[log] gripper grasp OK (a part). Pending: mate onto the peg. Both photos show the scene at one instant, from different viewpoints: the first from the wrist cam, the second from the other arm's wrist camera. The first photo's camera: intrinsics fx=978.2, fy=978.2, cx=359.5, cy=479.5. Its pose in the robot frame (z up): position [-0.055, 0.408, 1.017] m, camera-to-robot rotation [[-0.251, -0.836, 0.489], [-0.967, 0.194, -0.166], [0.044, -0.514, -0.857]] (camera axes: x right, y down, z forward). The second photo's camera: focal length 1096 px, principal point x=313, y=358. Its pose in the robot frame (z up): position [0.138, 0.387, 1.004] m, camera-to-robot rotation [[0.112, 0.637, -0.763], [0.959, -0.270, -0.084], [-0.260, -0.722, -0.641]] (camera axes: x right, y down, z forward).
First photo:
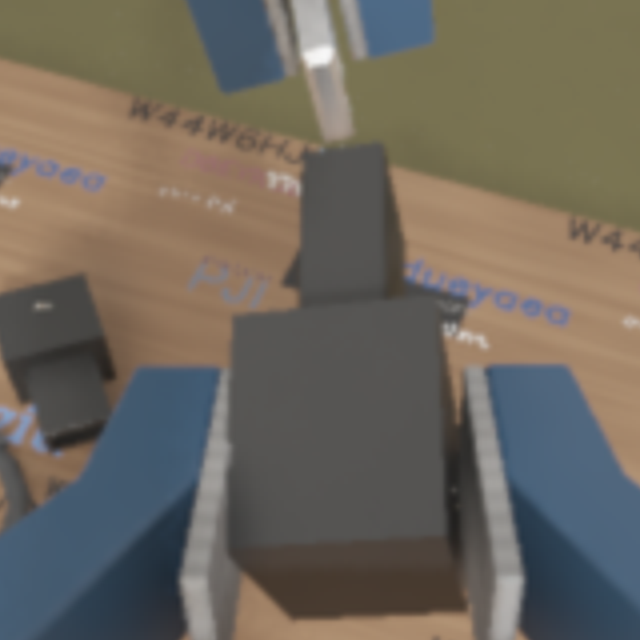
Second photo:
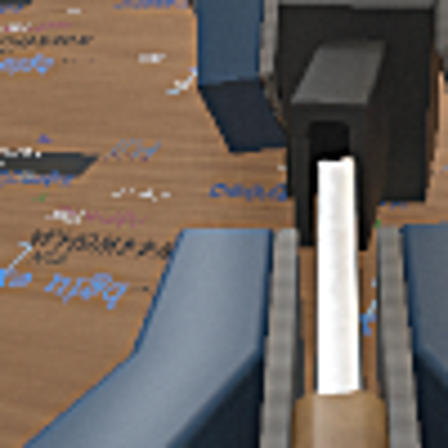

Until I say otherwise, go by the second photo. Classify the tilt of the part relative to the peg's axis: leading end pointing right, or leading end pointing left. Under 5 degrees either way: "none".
left
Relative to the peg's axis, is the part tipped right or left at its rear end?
right
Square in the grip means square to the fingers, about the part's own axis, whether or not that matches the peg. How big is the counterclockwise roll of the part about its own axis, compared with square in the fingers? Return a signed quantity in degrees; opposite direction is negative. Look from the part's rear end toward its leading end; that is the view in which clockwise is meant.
10
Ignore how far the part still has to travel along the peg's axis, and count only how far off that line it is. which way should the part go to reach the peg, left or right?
right
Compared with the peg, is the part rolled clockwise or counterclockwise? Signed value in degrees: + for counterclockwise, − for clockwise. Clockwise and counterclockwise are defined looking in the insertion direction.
0
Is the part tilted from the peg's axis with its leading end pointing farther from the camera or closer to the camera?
closer
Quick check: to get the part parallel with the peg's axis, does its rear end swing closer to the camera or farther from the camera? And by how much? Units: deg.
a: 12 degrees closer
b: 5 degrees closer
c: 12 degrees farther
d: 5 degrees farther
b
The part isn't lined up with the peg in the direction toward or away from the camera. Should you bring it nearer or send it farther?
Nearer
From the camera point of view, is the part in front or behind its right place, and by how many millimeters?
Behind, 3.3 mm
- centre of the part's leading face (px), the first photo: x=356, y=199
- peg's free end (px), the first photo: x=330, y=102
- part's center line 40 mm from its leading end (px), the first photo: x=357, y=526
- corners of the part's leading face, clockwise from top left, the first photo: x=300, y=149, x=383, y=139, x=405, y=243, x=333, y=250
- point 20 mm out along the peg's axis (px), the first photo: x=352, y=230
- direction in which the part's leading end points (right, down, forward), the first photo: [0.00, -0.93, 0.37]
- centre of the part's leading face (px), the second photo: x=329, y=180
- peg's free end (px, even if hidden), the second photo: x=337, y=213
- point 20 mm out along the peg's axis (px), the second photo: x=336, y=125
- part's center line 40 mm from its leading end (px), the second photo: x=370, y=64
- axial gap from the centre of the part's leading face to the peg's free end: 12.7 mm
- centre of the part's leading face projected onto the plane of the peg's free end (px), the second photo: x=330, y=239
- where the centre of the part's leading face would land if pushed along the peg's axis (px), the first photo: x=342, y=122
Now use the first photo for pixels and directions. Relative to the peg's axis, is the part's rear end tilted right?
no
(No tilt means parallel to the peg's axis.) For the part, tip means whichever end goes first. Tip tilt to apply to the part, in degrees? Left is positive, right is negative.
+8°
